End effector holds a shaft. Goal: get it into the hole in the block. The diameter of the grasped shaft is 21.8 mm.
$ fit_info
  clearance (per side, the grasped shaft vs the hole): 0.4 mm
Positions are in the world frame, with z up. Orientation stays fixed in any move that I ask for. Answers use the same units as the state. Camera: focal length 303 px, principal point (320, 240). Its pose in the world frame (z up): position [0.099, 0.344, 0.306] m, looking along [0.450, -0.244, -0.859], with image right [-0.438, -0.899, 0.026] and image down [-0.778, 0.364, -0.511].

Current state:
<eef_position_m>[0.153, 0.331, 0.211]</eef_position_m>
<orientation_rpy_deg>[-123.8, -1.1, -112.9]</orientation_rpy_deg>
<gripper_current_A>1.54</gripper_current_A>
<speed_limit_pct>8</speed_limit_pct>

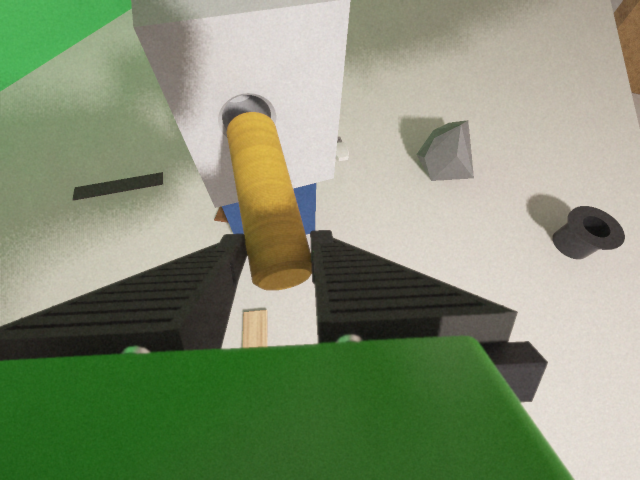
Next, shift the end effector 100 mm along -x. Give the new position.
[0.053, 0.331, 0.211]

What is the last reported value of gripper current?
1.54 A

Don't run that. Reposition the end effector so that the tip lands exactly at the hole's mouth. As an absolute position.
[0.160, 0.330, 0.211]
